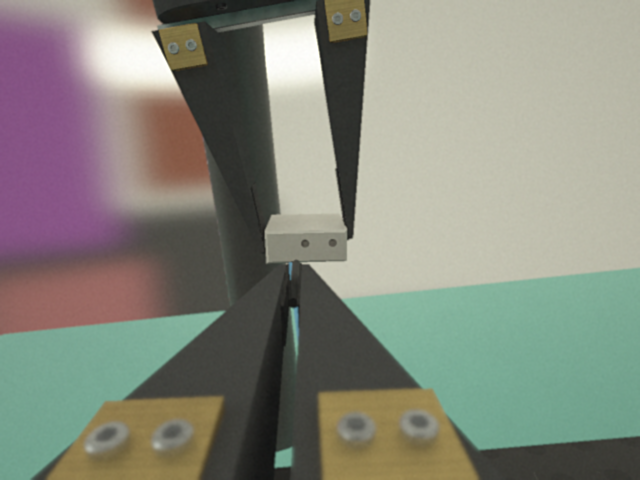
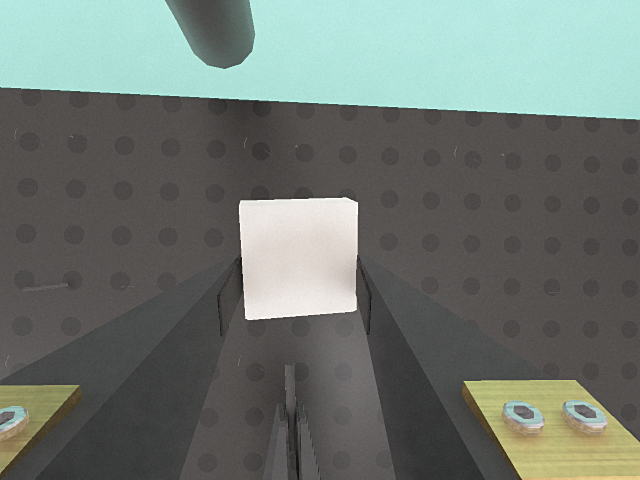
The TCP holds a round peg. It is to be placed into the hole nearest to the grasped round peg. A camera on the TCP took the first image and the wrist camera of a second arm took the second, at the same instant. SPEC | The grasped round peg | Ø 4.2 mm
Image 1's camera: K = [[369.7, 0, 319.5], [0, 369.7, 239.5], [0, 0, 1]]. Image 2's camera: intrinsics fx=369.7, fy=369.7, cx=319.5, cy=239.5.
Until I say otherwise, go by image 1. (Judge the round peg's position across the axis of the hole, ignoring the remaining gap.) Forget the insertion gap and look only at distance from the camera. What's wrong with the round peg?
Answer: Too far from the camera.
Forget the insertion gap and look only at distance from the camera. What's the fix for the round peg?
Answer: Move it toward the camera.
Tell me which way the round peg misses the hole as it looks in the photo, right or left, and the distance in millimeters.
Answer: Left, 4.2 millimeters
